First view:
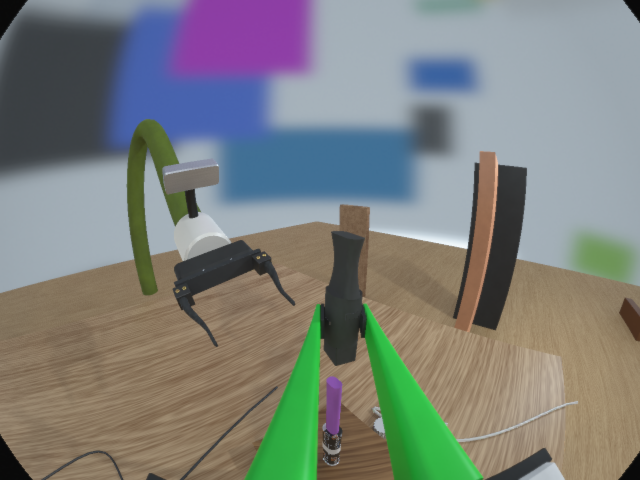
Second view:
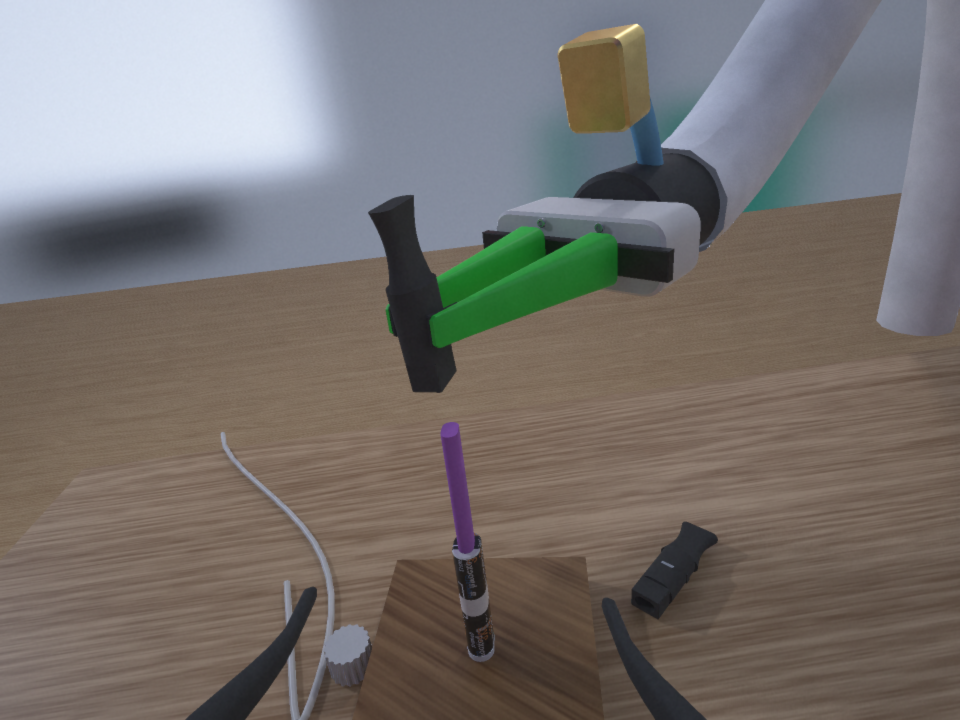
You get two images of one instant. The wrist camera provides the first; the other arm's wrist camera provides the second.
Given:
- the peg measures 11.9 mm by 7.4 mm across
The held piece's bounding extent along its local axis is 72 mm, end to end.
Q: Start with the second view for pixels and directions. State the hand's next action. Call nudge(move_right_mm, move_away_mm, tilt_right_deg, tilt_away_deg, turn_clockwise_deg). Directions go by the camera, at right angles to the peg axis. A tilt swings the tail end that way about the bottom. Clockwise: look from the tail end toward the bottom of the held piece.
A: nudge(2.9, -0.6, 4, 1, -14)
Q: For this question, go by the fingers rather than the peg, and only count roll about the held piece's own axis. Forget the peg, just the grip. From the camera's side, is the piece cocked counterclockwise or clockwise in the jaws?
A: counterclockwise
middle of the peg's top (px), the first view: x=334, y=382
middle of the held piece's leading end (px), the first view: x=339, y=355
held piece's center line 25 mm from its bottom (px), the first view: x=341, y=320
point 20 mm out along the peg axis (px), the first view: x=334, y=361
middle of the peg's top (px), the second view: x=449, y=429
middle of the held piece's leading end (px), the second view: x=435, y=381
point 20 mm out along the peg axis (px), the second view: x=443, y=388
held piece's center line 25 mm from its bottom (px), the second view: x=421, y=325
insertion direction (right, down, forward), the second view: [0.10, 0.90, 0.43]
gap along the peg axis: 23.4 mm
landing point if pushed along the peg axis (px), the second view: x=442, y=429
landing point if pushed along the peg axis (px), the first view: x=337, y=380
